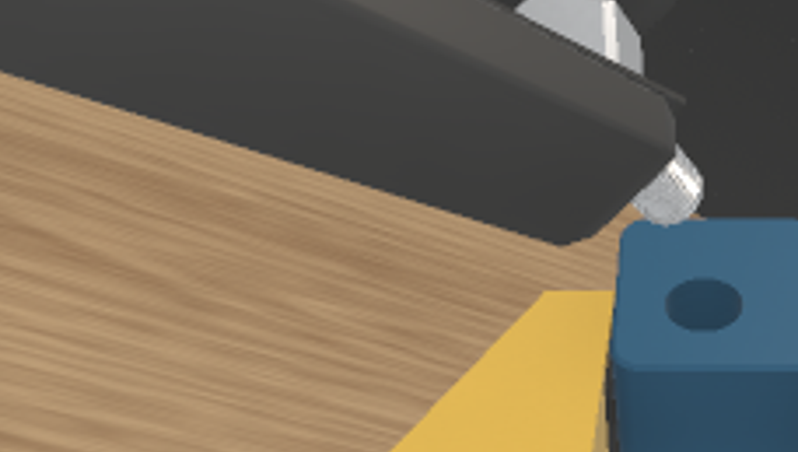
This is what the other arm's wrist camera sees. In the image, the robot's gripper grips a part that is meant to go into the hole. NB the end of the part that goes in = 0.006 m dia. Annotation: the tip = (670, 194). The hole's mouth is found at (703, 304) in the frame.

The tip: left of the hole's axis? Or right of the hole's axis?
Left
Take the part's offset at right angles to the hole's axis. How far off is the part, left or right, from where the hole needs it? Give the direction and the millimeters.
2.7 mm left
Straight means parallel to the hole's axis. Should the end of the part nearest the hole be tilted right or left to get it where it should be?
left
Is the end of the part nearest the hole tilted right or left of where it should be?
right
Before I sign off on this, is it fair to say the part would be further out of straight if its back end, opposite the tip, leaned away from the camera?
No
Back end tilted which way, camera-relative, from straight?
Toward the camera.
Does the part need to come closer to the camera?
Yes.
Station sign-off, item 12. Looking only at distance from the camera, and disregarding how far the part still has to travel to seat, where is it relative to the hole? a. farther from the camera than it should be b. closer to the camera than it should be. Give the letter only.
a
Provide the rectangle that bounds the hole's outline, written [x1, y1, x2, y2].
[664, 278, 742, 331]
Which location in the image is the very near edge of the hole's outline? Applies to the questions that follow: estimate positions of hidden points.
(704, 331)
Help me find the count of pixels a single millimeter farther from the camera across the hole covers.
7.7
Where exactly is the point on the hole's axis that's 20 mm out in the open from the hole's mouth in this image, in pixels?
(701, 114)
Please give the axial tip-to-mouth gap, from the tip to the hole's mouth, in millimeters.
10.2 mm
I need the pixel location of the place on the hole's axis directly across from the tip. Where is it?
(702, 213)
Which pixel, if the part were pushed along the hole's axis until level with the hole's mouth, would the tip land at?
(673, 284)
